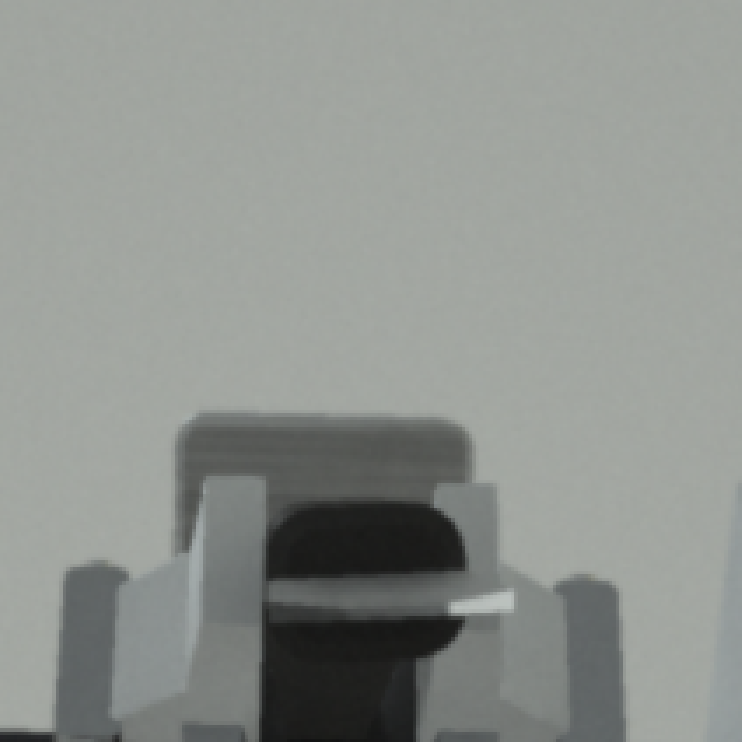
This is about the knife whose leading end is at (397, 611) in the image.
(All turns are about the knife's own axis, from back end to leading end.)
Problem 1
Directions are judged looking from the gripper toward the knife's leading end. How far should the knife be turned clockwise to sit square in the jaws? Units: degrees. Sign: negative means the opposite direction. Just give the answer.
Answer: -5
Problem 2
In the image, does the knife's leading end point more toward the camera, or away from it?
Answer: Toward
